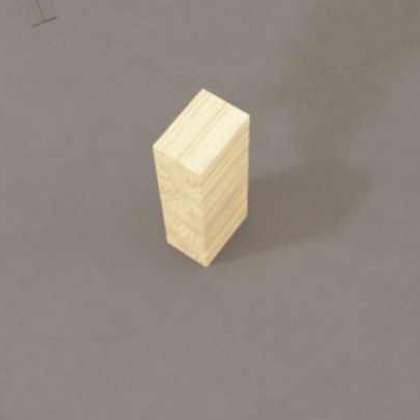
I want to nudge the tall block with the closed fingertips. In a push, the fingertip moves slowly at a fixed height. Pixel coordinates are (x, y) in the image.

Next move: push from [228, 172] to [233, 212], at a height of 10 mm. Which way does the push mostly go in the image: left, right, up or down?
down

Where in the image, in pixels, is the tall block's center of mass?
[204, 184]

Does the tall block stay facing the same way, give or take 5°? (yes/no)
no
